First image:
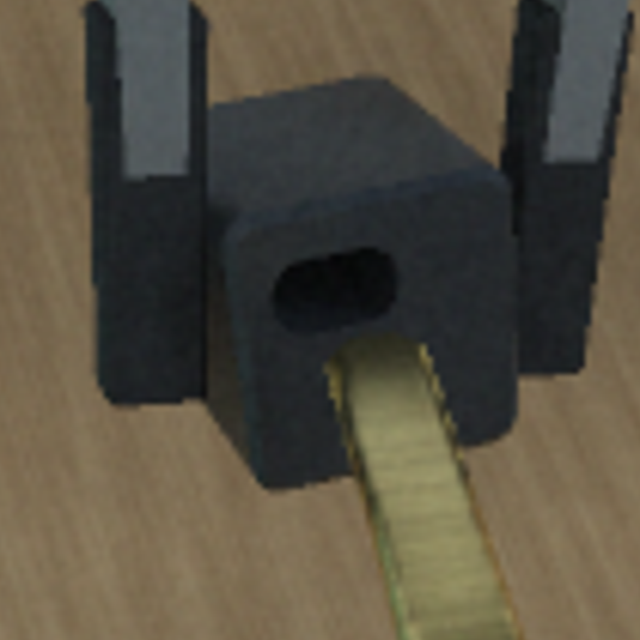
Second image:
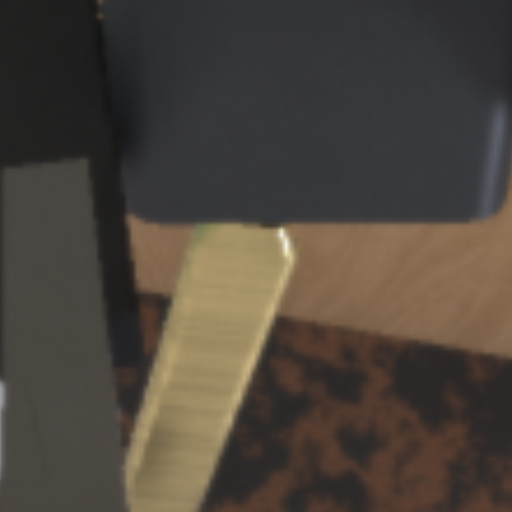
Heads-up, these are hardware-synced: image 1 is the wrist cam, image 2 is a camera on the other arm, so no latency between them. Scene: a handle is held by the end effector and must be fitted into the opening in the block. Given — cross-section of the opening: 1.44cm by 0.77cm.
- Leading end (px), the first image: (371, 345)
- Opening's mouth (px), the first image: (335, 291)
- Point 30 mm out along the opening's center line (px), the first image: (434, 400)
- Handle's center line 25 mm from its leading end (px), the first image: (407, 462)
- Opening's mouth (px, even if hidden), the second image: (254, 150)
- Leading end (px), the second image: (254, 216)
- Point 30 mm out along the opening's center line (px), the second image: (255, 346)
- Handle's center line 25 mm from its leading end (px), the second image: (207, 355)
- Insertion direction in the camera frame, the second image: [-0.06, -0.71, -0.70]
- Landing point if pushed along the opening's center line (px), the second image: (254, 136)
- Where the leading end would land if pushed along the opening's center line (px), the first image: (337, 307)
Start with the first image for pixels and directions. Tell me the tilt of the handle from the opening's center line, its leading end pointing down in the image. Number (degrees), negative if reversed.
-3
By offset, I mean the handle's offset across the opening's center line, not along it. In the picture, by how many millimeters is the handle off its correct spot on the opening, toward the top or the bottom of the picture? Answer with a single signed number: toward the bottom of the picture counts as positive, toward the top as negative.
+1.6 mm
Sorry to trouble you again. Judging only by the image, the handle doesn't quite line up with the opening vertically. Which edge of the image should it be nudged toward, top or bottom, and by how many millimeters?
Top, 1.6 mm
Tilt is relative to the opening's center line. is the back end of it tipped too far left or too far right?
left
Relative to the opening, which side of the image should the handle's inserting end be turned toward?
Left
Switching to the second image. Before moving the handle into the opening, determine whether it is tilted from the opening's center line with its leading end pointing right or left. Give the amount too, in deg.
12° right
